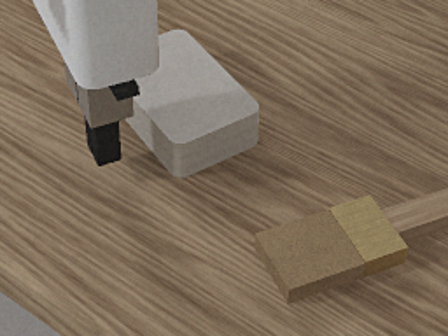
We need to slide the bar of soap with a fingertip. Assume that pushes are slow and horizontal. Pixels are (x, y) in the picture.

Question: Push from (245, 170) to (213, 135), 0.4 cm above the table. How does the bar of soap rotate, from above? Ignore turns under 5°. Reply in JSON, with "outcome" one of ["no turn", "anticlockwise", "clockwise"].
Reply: {"outcome": "no turn"}
